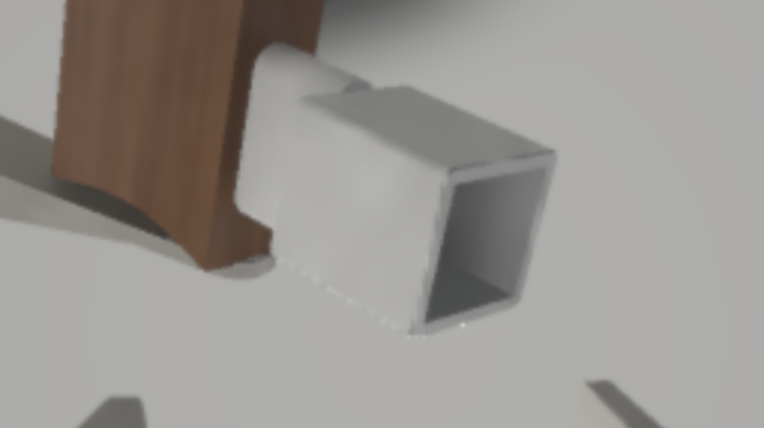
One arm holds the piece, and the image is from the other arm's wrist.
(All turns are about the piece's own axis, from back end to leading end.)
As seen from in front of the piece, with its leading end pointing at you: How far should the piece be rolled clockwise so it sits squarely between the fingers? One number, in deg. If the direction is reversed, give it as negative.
-5
